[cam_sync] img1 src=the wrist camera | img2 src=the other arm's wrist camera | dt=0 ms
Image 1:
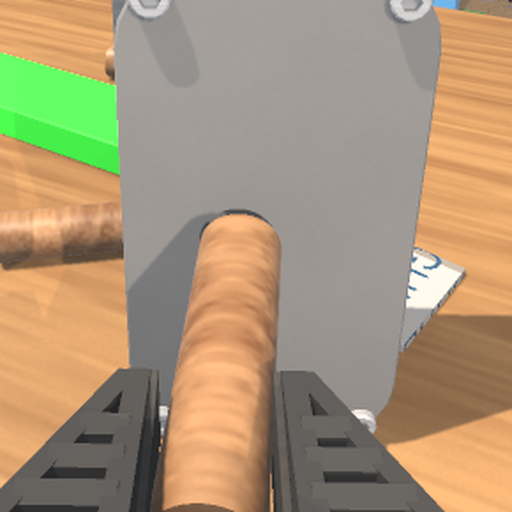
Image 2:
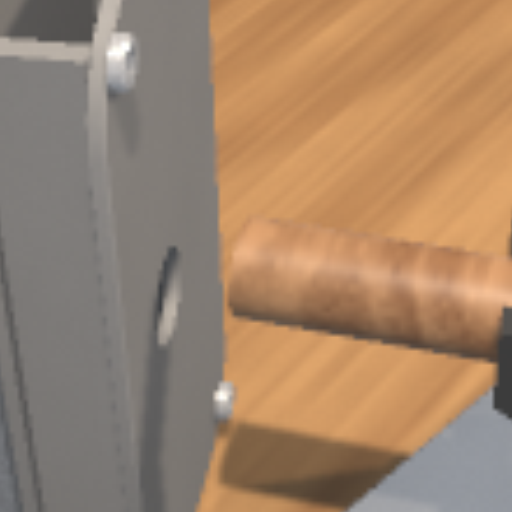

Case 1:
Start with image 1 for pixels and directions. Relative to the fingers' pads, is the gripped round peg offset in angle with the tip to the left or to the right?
Right
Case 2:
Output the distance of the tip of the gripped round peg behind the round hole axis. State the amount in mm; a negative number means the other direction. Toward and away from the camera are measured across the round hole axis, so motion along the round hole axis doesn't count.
-5.7
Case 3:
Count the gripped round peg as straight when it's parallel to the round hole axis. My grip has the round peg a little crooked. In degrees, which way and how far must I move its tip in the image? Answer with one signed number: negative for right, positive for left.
5°
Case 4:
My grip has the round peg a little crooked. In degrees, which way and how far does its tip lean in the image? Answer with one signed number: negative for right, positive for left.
-5°
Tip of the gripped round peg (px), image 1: (240, 247)
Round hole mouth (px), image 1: (237, 240)
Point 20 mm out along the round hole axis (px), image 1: (239, 331)
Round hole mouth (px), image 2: (168, 296)
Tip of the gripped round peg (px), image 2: (243, 266)
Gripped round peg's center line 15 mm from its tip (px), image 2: (370, 288)
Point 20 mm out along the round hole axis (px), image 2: (335, 314)
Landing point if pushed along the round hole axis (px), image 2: (166, 258)
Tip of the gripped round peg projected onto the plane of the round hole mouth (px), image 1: (239, 210)
